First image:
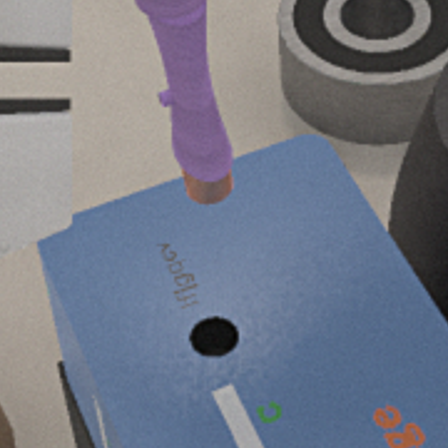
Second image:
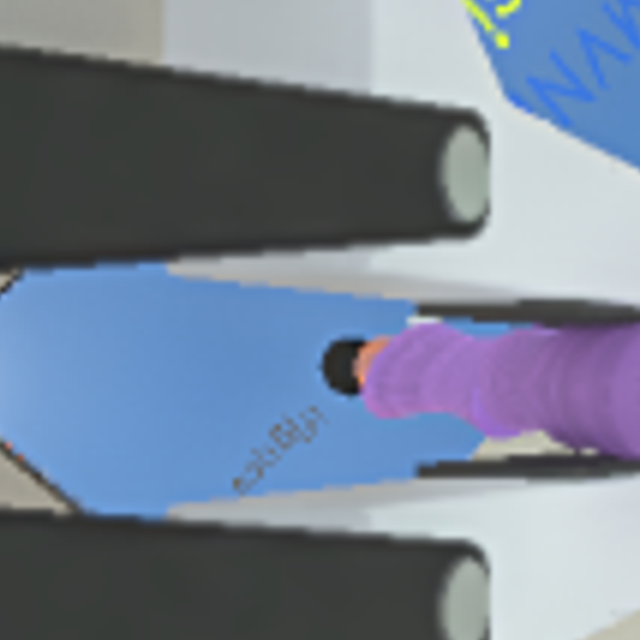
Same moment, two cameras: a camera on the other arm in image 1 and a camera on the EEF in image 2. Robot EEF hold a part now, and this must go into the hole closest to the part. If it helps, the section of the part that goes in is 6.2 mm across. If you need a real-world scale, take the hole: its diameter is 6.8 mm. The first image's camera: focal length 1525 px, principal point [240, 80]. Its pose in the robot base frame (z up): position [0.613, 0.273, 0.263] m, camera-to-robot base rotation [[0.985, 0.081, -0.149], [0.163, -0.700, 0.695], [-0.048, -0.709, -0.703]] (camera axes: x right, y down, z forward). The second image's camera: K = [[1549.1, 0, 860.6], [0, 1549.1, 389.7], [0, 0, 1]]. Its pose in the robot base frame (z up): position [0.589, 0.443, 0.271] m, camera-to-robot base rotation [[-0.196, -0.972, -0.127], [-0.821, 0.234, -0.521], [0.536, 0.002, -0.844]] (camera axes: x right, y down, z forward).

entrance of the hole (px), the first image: [214, 336]
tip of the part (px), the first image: [209, 186]
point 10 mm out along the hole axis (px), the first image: [209, 293]
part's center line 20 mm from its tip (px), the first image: [189, 82]
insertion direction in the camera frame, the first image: [0.05, 0.71, 0.70]
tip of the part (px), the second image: [386, 367]
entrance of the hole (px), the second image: [351, 366]
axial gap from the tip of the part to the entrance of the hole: 28.0 mm
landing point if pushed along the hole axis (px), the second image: [319, 370]
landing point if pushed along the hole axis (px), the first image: [221, 316]
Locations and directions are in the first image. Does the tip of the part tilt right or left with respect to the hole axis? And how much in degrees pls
3.6° right
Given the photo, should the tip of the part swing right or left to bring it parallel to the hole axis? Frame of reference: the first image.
left
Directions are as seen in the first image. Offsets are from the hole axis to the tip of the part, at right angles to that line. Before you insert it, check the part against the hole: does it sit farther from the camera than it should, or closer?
Farther
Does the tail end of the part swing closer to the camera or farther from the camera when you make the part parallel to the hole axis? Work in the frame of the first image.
farther
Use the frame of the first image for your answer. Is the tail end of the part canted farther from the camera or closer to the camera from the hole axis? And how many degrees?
1.7° closer
